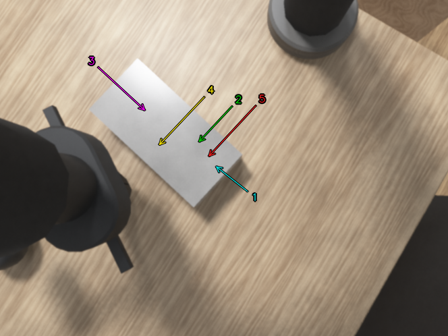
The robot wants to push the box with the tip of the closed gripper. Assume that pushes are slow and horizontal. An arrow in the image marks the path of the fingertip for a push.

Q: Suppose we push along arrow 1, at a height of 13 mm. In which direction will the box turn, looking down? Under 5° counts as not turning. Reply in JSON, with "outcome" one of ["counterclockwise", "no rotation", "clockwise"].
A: {"outcome": "no rotation"}
